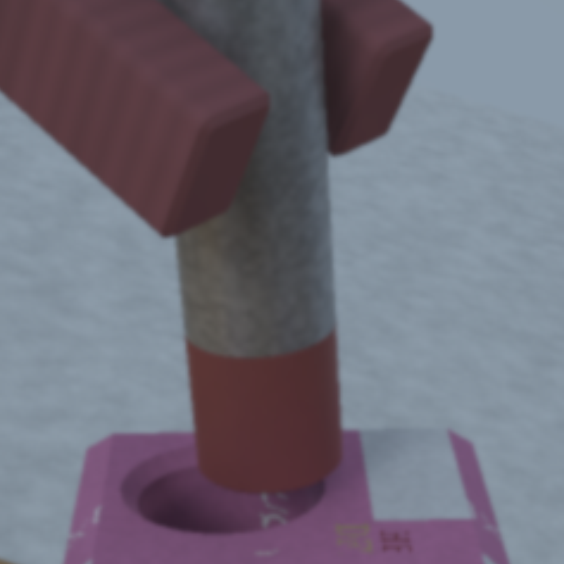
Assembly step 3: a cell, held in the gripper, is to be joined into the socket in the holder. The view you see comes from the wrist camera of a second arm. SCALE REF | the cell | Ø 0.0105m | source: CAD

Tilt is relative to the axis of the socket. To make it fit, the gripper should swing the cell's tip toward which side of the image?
Left

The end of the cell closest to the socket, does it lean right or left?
It leans right.

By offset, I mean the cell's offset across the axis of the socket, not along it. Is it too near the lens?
No

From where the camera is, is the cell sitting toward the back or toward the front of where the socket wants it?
back

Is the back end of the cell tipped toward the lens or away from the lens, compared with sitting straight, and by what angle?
Toward the lens, 4°

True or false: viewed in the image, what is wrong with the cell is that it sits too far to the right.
True

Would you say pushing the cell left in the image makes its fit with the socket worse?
No
